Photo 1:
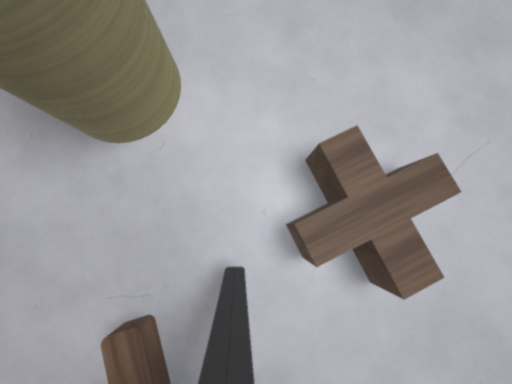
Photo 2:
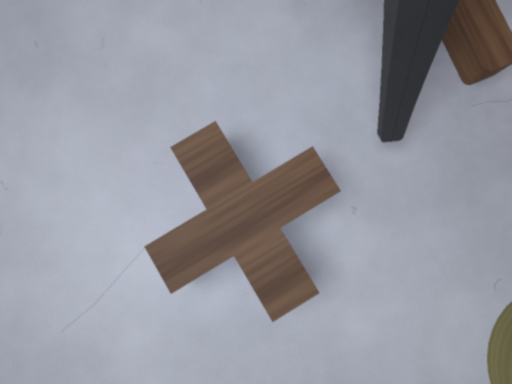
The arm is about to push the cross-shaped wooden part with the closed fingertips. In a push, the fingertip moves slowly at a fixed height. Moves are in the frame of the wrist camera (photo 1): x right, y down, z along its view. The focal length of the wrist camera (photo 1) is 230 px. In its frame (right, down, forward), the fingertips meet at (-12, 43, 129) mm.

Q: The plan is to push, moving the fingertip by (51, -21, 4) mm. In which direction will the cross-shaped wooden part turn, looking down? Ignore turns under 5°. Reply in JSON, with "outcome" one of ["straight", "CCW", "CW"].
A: {"outcome": "straight"}
